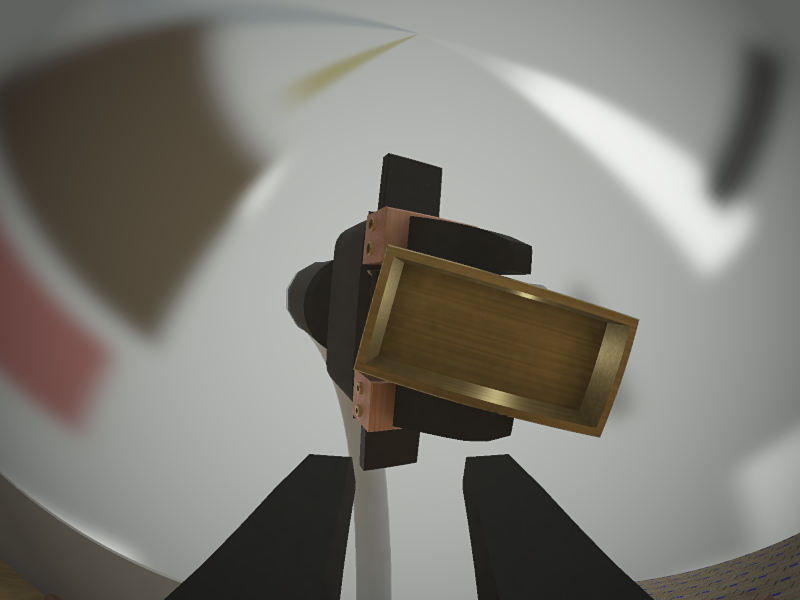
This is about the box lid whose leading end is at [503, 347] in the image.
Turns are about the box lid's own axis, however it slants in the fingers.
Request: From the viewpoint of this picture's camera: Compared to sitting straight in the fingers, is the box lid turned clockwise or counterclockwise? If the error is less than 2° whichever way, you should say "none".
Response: Clockwise
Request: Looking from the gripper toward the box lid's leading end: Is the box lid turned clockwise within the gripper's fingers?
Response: No
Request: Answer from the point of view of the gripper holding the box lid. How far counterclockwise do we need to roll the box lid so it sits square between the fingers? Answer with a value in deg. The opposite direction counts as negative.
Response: -11
